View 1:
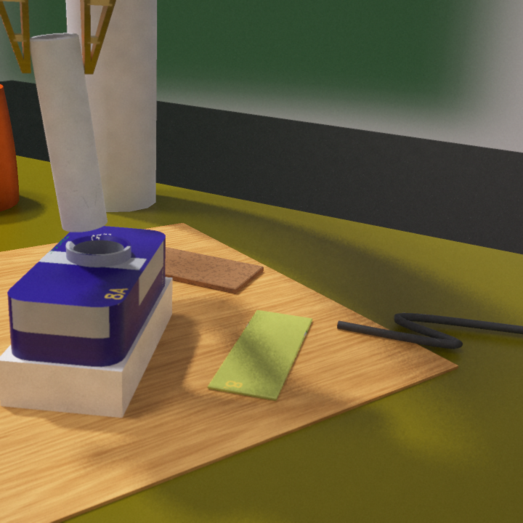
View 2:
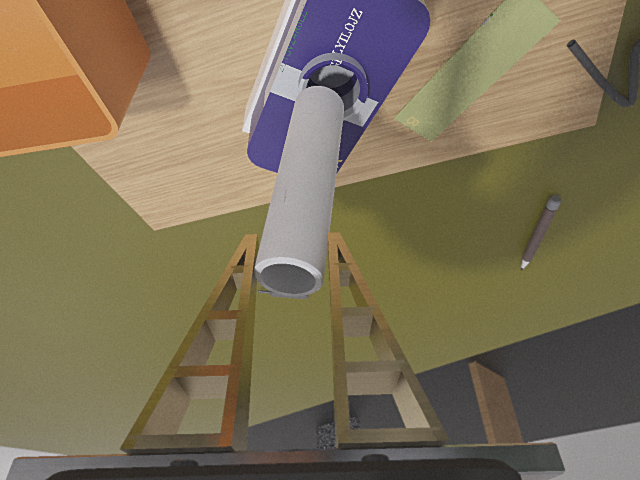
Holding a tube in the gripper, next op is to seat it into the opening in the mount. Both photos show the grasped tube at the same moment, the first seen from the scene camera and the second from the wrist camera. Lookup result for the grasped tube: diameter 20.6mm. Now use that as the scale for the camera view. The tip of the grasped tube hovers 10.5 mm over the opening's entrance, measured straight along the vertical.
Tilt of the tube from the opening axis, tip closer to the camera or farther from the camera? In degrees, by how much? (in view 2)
closer, 0.2 degrees
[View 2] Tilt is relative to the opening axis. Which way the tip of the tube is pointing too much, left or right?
It points too much to the right.
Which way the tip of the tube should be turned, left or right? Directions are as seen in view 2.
It should be turned to the left.
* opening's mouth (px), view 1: (98, 244)
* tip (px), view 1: (84, 224)
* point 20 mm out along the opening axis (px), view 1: (97, 203)
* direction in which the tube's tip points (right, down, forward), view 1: [0.06, 0.92, 0.40]
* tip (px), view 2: (319, 108)
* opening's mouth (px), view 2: (333, 93)
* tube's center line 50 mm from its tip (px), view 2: (303, 195)
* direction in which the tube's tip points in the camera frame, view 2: [0.11, -0.79, 0.61]
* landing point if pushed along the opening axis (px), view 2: (318, 93)
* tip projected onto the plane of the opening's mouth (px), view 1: (85, 245)
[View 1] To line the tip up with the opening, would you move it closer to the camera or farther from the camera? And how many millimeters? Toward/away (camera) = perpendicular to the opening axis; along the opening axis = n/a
farther, 1 mm
